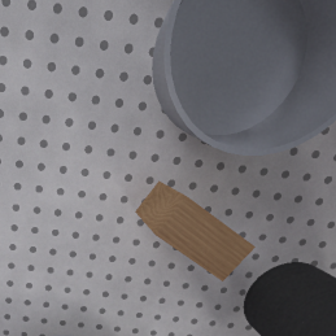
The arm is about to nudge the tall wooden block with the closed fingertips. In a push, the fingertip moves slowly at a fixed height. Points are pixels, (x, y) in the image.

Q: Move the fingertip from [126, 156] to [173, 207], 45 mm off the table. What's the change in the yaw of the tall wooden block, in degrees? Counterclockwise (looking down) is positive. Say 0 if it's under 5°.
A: 0
